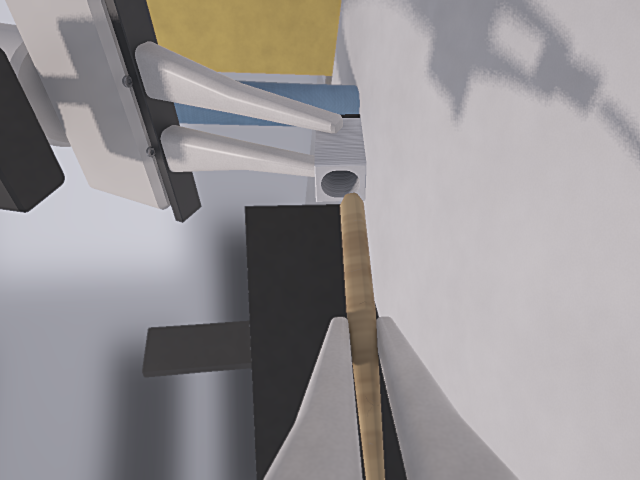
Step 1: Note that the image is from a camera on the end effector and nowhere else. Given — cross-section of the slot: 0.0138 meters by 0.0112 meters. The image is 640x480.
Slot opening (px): (340, 184)
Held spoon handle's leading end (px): (351, 196)
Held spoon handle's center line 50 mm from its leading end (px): (362, 326)
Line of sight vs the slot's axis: 33°
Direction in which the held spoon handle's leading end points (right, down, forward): [-0.03, -0.77, 0.63]
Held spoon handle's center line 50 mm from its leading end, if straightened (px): (359, 308)
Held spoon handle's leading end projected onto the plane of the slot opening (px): (350, 186)
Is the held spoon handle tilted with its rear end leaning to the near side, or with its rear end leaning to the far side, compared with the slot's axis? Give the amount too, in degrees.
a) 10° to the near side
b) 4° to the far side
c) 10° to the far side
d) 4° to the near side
c
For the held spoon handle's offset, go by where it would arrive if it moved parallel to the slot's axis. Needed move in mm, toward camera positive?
1.3 mm
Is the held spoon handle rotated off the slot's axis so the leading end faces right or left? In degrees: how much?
Left, 1°
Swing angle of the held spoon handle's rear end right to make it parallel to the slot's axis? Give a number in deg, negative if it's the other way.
-1
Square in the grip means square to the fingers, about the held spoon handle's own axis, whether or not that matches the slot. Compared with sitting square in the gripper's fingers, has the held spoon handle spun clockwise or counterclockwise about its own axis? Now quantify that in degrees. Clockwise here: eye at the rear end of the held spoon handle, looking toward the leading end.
Counterclockwise, 12°
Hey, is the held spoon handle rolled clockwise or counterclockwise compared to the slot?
Counterclockwise
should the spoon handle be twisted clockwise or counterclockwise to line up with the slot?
clockwise
